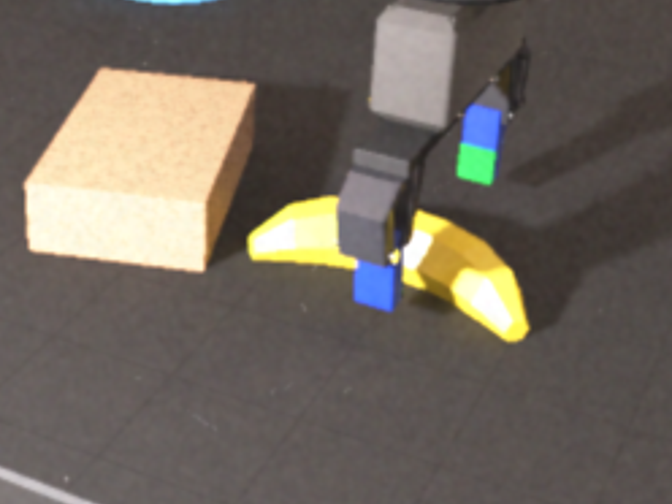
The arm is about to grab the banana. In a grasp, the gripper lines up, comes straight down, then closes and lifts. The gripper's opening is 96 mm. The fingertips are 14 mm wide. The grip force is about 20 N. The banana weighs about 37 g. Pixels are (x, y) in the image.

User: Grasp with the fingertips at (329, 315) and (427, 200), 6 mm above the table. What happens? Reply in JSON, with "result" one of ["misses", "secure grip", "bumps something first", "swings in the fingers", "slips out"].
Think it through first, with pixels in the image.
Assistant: Way in: clear.
The fingers overlap it by 17 mm from their tips.
Width at the pads: 27 mm
Once gripped, the pads press on it head-on.
Weight: about 37 g
Center of mass: (398, 251), 7 mm horizontally from the middle of where it's gripped
The pads can hold that.
Answer: {"result": "secure grip"}
